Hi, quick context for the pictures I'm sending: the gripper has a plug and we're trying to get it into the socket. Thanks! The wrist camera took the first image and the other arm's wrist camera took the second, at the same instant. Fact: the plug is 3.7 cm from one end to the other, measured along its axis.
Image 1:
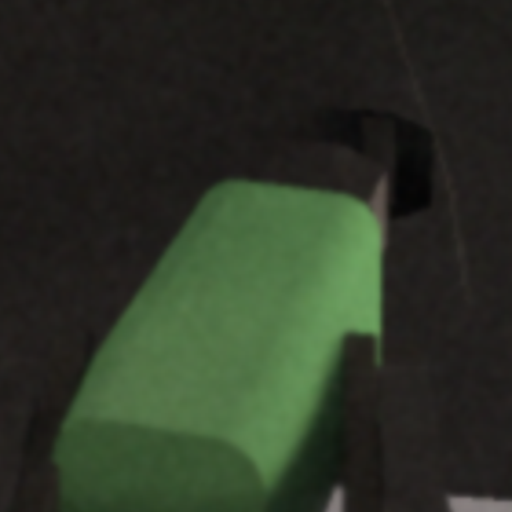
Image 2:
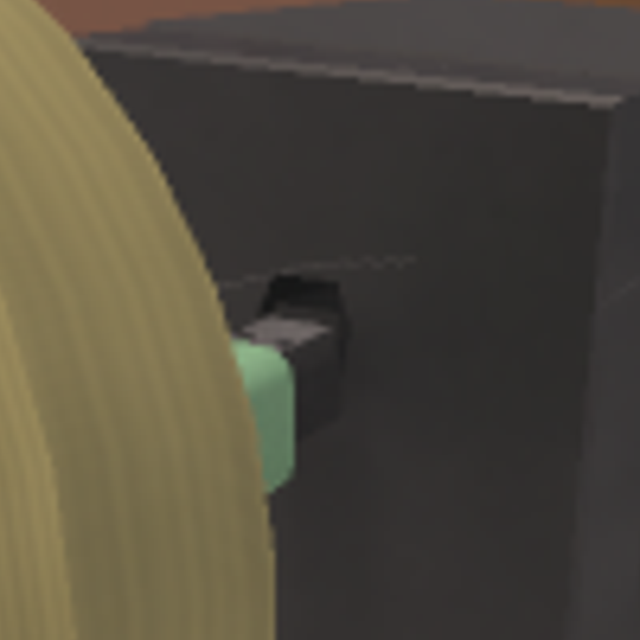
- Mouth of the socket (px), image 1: (378,166)
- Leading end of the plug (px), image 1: (334,198)
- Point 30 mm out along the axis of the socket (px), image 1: (340,439)
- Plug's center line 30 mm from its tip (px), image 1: (202,458)
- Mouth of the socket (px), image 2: (303,323)
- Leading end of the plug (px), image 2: (301,364)
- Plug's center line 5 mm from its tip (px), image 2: (269,381)
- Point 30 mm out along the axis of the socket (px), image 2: (111,380)
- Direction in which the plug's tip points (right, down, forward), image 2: [0.53, -0.31, 0.79]
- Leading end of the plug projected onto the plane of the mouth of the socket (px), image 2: (315,359)
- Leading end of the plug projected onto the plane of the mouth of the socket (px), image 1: (337,181)

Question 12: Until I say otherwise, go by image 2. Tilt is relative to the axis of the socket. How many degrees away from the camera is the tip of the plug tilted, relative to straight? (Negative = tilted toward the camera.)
-5°

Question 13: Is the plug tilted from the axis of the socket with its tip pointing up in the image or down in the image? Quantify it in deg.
Up, 6 degrees

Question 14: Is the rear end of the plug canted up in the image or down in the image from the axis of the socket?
Down

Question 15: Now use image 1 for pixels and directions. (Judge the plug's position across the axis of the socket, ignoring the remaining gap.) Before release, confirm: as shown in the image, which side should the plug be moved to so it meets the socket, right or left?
Right

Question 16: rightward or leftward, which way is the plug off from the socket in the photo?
leftward

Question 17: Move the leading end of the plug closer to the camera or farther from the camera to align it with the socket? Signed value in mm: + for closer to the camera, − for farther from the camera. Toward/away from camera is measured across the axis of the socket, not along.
1.7

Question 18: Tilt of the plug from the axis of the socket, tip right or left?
Right
